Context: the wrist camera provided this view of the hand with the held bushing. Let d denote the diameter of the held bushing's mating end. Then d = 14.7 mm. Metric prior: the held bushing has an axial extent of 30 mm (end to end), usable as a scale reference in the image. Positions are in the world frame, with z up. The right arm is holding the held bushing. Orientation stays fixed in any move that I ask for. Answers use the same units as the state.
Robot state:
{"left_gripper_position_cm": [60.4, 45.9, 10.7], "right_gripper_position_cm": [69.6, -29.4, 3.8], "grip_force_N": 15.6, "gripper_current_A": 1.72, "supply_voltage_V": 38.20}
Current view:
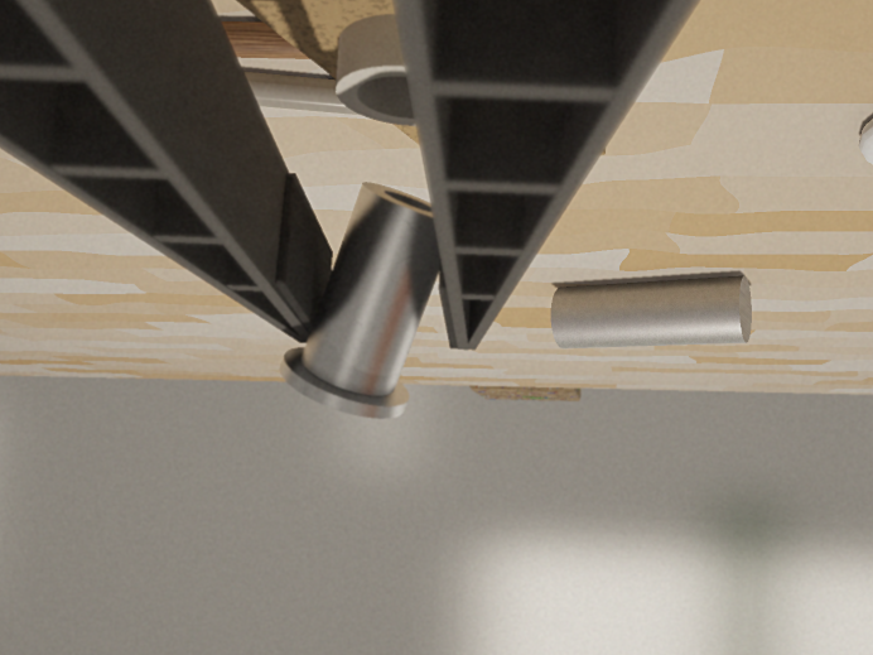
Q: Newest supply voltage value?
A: 38.20 V

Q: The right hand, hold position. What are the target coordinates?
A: [69.6, -29.4, 3.8]

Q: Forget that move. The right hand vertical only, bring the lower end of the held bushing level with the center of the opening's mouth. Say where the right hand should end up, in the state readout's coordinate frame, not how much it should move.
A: [69.6, -29.4, 2.1]
